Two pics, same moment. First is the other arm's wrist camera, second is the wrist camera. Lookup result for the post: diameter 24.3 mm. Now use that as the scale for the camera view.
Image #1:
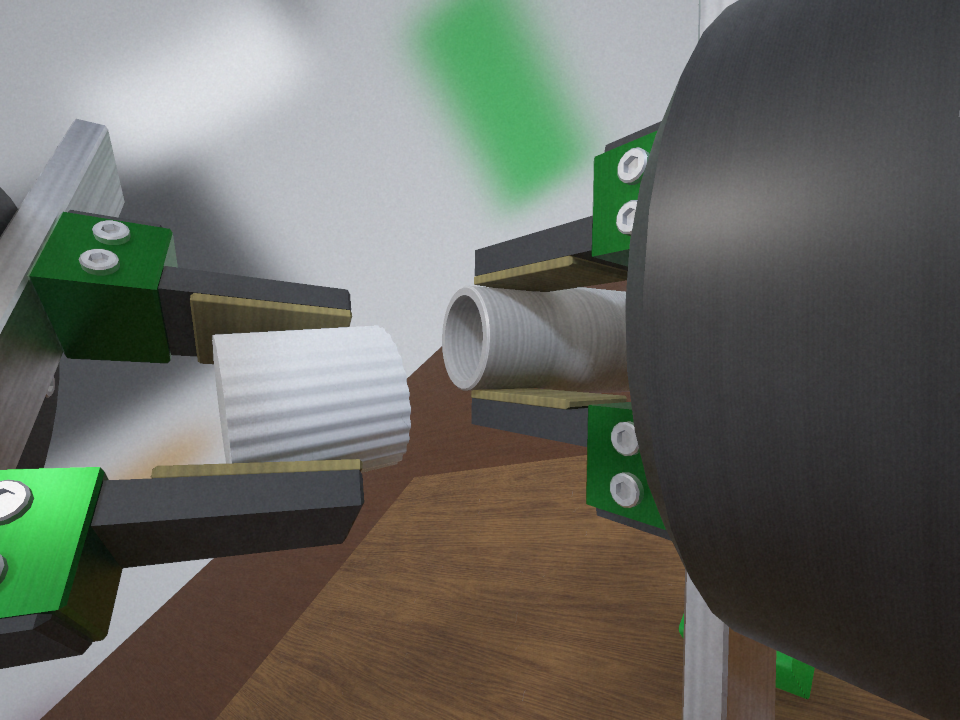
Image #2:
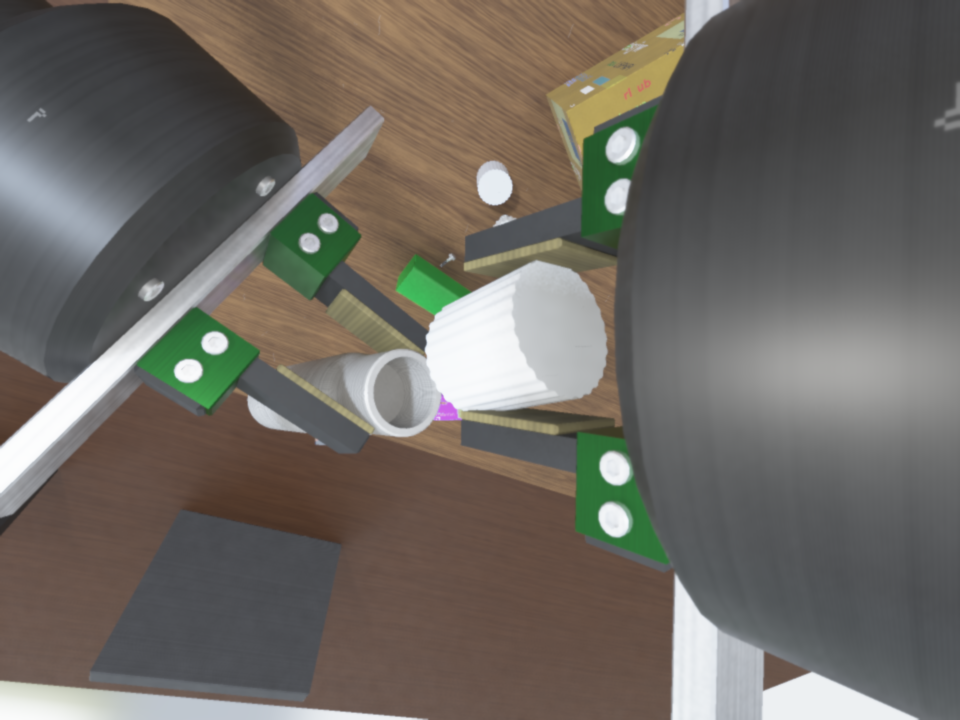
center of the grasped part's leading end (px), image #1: (381, 395)
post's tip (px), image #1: (462, 338)
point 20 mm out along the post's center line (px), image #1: (376, 336)
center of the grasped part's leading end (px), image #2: (474, 357)
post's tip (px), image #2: (406, 392)
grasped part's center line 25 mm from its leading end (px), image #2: (546, 333)
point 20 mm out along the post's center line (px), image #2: (449, 390)
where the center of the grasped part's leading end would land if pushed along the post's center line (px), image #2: (435, 362)
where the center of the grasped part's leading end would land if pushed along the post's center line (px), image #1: (457, 392)

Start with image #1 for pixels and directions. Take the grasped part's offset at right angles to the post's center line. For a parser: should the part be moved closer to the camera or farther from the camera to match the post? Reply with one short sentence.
It should be moved closer to the camera.

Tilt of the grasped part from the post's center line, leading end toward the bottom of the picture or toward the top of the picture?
up

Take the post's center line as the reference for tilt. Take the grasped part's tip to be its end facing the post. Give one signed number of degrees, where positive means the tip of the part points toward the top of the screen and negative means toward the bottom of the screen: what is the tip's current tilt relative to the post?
6

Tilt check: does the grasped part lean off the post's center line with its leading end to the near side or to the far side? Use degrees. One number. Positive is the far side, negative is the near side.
4

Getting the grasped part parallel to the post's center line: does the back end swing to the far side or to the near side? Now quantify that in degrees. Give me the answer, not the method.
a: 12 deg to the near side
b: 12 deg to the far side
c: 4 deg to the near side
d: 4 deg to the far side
d

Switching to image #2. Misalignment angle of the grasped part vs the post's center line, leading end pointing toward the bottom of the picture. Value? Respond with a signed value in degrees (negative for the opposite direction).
7
